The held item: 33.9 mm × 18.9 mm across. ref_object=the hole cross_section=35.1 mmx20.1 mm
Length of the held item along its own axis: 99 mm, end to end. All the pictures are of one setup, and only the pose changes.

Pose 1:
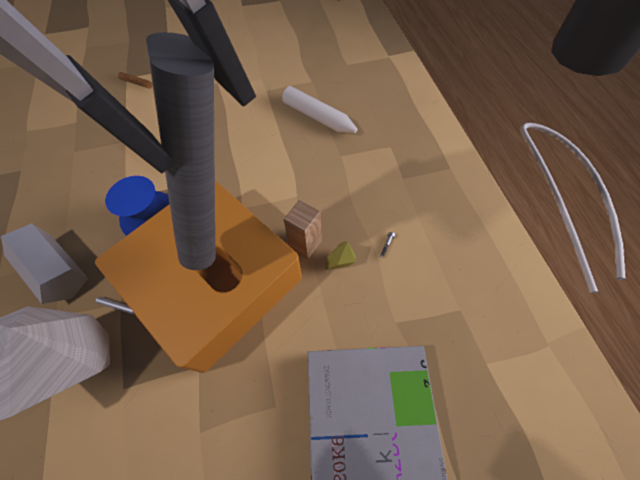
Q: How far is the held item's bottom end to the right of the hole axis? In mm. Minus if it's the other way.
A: -5.2
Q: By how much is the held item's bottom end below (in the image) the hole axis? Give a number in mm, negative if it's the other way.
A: -3.3
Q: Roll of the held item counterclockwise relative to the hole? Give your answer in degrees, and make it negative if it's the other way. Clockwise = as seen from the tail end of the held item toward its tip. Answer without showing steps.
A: -25
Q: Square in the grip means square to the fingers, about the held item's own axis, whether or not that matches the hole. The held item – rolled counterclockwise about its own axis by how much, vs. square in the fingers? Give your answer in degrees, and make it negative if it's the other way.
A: -17
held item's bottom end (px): (194, 245)

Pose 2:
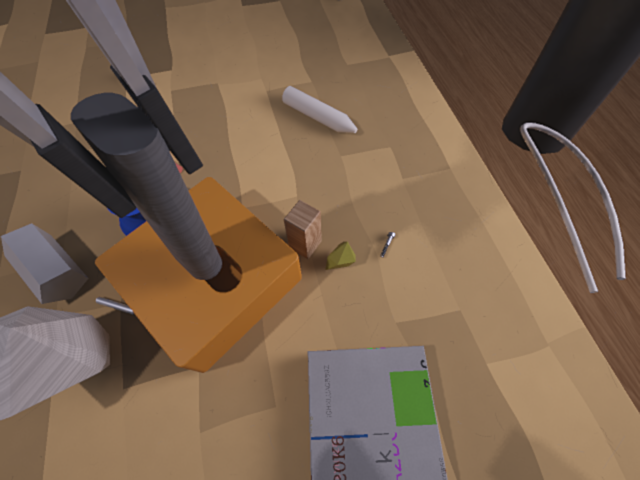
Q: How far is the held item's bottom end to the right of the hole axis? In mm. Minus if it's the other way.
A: -9.2
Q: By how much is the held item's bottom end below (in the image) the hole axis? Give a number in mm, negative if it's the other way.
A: -3.1
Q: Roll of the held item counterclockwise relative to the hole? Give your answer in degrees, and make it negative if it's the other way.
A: 2
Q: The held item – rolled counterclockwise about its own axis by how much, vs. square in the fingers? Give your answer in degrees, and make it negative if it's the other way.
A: 9
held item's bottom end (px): (197, 257)

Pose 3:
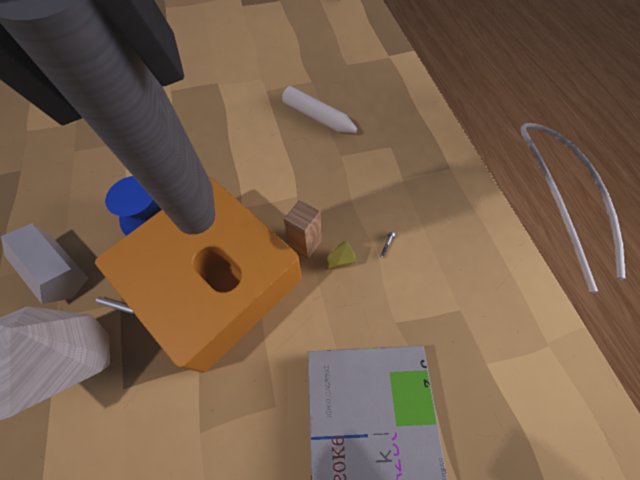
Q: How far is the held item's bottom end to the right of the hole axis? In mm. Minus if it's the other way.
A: 2.2
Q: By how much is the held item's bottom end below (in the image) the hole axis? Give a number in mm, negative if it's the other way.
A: -13.5
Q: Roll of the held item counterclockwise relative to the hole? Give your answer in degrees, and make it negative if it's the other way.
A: -34
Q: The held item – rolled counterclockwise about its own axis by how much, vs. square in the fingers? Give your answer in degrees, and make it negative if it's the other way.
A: -7
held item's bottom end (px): (194, 203)

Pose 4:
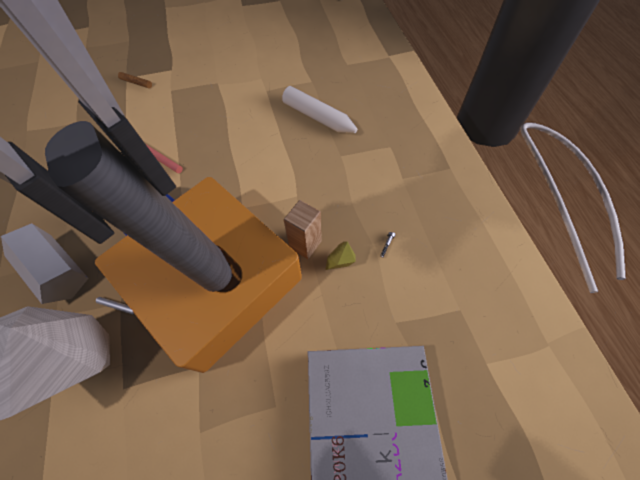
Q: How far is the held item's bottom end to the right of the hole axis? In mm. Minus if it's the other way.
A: -2.0
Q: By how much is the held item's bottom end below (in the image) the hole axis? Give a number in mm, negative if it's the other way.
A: 0.7
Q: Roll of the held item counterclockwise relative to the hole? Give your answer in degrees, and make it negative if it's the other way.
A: -13
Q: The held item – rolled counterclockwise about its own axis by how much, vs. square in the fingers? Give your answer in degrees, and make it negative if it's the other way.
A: -13
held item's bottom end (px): (211, 267)

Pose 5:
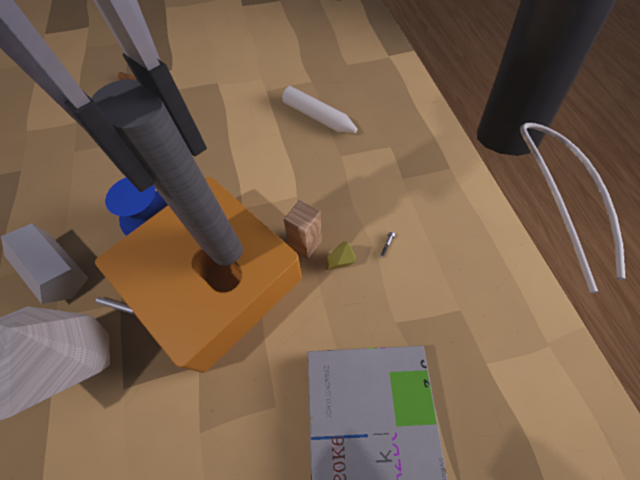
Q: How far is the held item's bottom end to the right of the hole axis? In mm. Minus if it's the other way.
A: 1.8
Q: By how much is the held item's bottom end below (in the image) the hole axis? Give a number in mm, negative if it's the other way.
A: -13.3
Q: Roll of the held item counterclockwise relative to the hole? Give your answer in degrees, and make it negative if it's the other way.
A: 0
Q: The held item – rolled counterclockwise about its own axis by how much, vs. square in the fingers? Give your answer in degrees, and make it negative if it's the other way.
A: 1
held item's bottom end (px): (220, 244)

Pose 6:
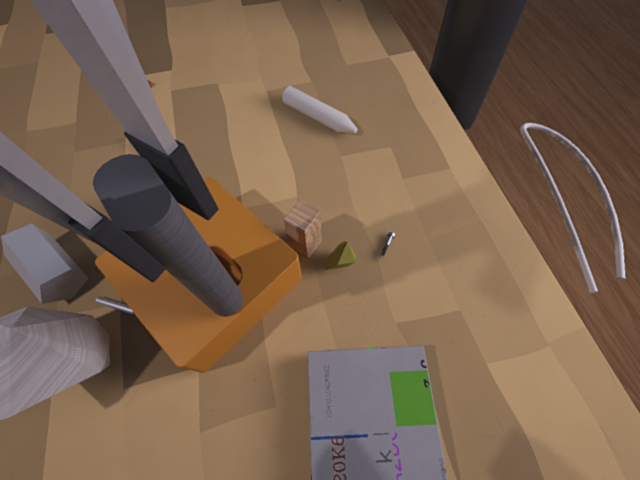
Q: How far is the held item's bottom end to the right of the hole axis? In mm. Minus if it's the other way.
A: 4.4
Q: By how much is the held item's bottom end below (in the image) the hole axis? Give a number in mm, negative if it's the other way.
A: 14.8
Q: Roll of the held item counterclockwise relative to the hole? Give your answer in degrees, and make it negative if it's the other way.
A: -8
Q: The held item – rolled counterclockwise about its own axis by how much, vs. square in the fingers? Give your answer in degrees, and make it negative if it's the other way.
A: -20
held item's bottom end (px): (220, 291)

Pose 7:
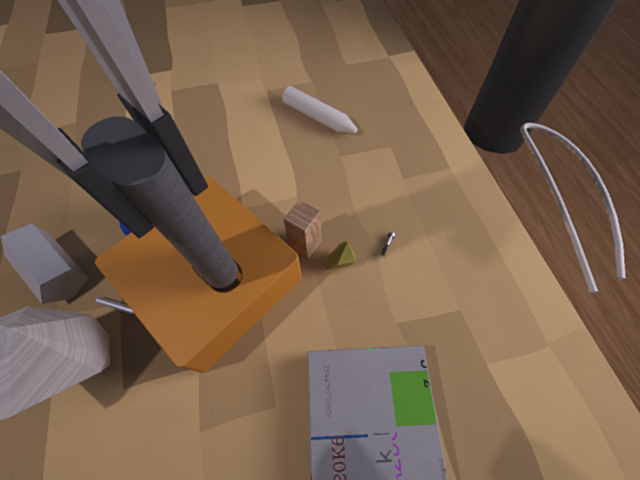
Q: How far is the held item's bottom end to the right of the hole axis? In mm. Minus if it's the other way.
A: 0.0
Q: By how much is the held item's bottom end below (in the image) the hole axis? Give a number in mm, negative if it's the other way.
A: 0.0
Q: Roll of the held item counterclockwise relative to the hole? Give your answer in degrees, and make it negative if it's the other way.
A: 0
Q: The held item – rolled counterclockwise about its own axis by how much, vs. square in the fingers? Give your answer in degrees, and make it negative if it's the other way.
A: 0
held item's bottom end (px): (213, 264)

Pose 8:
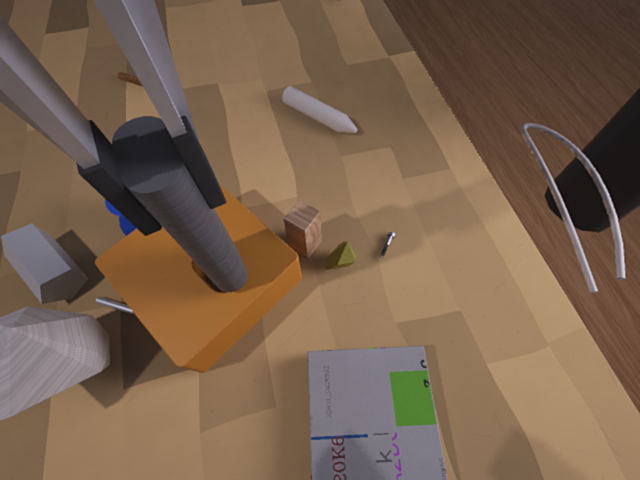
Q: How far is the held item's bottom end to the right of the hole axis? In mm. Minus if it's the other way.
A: 7.8
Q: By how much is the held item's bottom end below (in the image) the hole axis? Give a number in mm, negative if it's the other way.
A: 1.0
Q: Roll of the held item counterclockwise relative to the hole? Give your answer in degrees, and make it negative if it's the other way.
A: -20
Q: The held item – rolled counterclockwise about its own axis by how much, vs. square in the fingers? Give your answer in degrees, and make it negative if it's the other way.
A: 0
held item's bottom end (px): (227, 266)
